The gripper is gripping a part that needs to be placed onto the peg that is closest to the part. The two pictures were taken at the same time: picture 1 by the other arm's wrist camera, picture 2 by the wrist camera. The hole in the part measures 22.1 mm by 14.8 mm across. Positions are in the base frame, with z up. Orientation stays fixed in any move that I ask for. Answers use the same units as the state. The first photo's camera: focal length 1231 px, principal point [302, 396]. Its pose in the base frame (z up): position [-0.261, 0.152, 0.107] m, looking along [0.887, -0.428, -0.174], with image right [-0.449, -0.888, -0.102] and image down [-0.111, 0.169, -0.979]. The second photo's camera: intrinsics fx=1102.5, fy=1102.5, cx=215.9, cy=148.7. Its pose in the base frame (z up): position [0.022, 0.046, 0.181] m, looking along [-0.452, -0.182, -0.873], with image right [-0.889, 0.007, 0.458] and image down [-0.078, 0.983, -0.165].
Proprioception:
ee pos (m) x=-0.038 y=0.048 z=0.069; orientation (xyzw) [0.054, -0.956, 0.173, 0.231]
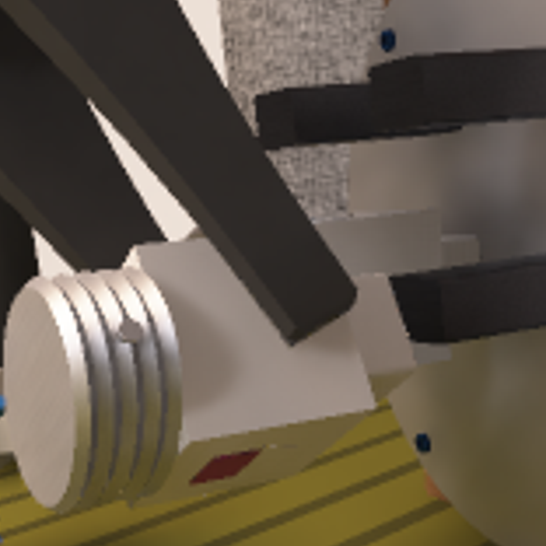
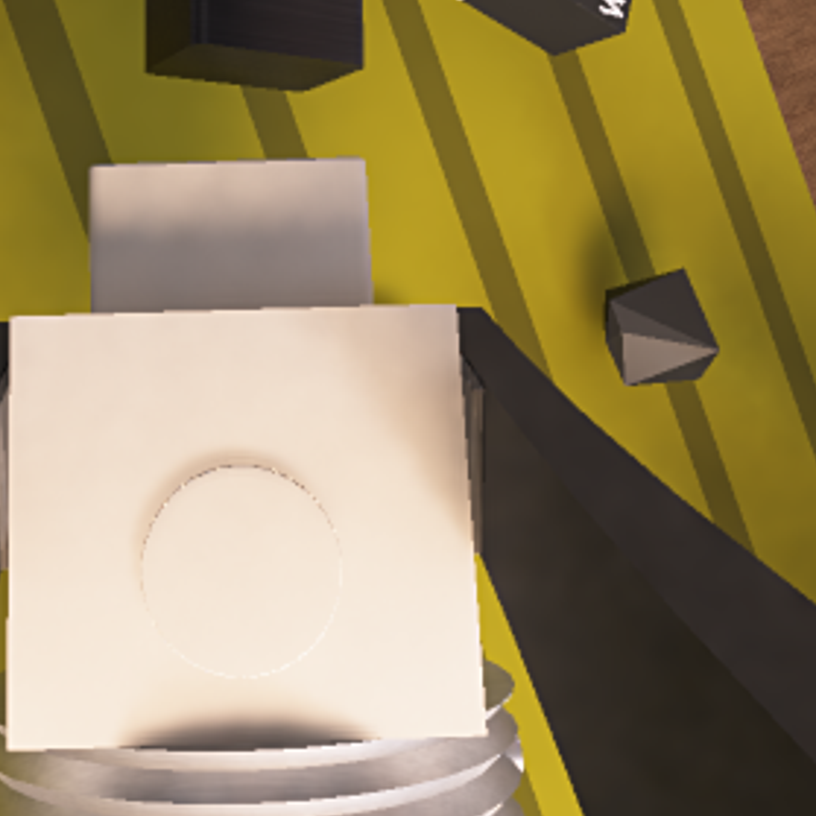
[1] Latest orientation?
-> [0.054, -0.956, 0.173, 0.231]
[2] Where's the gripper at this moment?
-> x=-0.038 y=0.048 z=0.069
